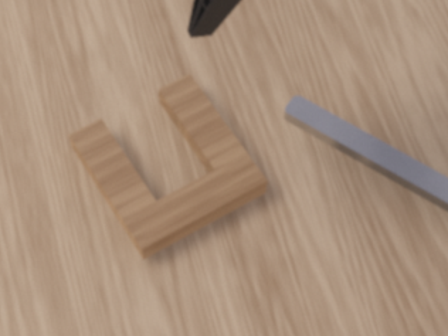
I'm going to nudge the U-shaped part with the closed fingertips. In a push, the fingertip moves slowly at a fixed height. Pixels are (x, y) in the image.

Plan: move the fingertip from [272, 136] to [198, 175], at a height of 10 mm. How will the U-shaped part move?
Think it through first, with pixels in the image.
In the image, it goes mostly left.
The center of mass is at [172, 171].
The push's line passes below the center of mass.
Pushing left, below the center of mass, turns it clockwise.
Answer: It slides, and turns clockwise by about 10° (seen from above).
